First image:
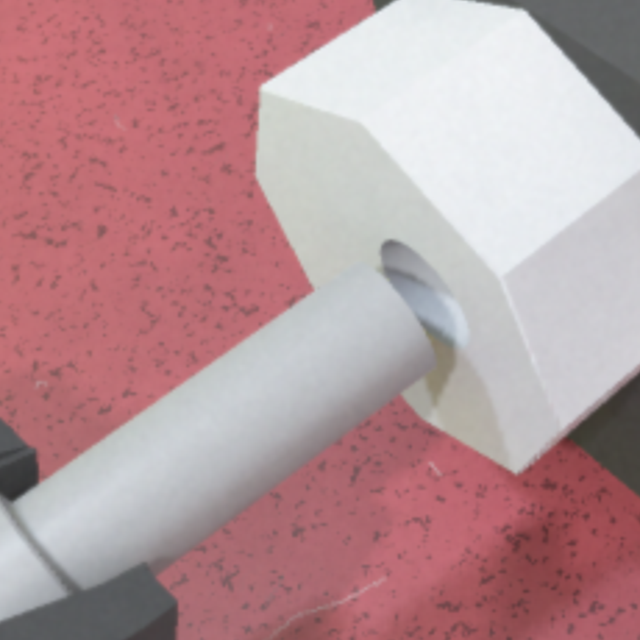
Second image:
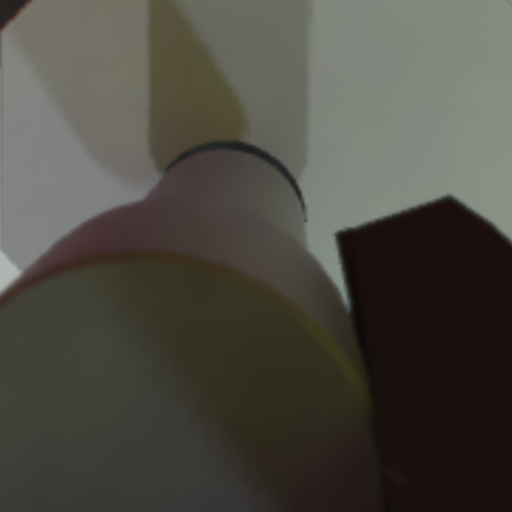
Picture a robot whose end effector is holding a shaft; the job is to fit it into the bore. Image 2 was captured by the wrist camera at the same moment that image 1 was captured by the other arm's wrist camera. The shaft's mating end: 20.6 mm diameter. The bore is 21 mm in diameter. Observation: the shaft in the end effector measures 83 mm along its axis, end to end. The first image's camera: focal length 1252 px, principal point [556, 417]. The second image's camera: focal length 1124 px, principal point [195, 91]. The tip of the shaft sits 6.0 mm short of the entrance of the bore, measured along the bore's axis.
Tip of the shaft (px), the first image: [394, 316]
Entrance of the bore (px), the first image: [424, 295]
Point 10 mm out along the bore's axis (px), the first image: [376, 331]
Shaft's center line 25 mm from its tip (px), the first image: [265, 410]
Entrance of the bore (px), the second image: [226, 219]
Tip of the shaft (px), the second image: [223, 230]
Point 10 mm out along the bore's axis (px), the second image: [219, 238]
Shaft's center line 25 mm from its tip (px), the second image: [211, 271]
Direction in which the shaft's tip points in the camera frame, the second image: [0.08, -0.05, 1.00]
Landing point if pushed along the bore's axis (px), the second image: [227, 219]
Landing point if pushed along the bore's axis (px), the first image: [423, 294]

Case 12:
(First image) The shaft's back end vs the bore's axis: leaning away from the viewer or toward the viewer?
Away

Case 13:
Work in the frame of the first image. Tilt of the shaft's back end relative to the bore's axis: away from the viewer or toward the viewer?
Away

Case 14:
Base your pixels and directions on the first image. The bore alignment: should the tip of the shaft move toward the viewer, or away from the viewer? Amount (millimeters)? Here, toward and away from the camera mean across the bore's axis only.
0.0 mm
